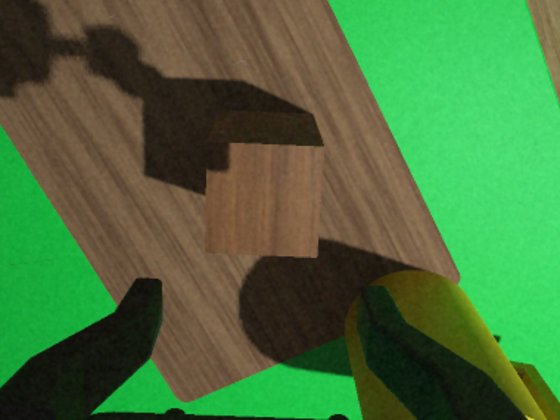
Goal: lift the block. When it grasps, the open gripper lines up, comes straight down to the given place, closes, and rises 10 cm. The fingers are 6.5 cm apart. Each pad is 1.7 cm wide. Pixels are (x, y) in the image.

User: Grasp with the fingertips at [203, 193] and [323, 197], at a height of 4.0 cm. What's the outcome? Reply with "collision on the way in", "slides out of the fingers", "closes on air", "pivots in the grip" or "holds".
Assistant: holds
